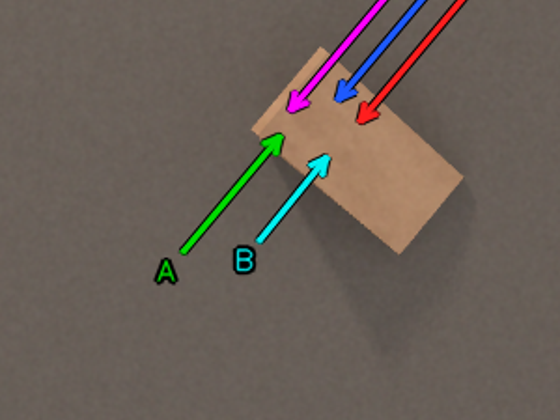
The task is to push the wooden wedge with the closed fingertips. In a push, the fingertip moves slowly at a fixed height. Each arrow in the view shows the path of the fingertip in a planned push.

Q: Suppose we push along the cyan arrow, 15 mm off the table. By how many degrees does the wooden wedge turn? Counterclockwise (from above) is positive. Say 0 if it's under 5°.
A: 0
